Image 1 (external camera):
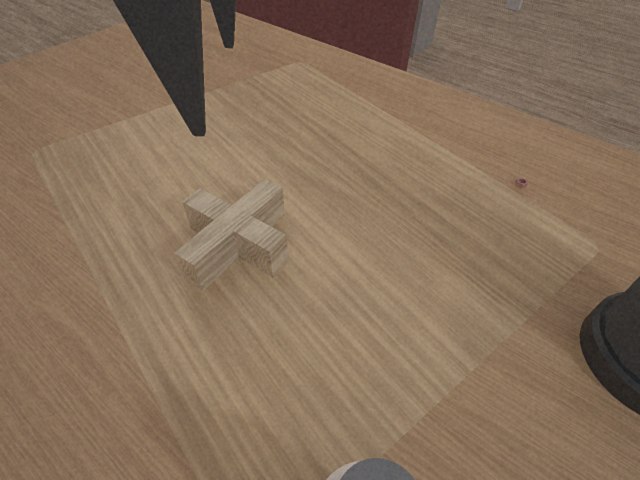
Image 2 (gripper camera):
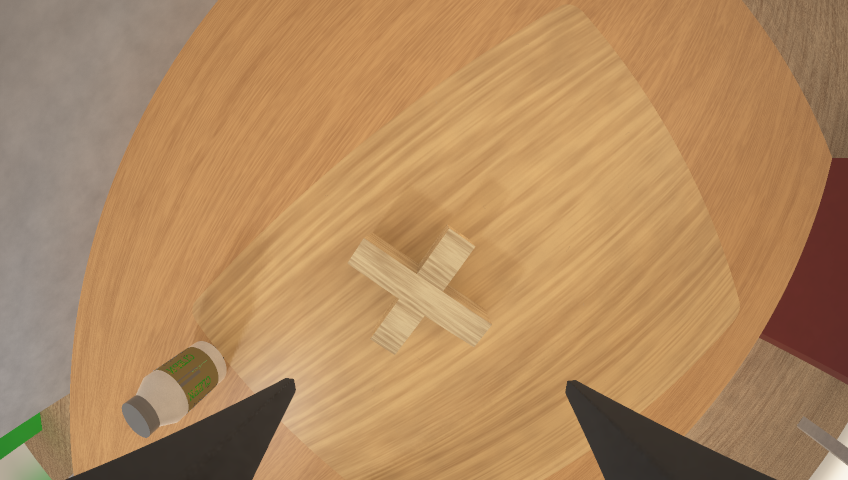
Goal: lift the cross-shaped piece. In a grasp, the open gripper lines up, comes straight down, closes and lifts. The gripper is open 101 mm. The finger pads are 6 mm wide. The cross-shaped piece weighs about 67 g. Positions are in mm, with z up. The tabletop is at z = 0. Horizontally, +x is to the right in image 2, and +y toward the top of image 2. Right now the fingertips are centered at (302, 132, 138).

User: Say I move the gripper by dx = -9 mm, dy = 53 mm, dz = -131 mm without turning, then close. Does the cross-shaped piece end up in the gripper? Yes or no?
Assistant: No

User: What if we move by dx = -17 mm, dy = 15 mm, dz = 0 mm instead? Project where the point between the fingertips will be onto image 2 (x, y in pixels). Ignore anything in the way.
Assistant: (381, 355)

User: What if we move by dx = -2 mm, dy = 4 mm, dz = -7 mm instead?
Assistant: (425, 375)

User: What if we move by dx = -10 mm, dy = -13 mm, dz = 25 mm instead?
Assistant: (397, 466)
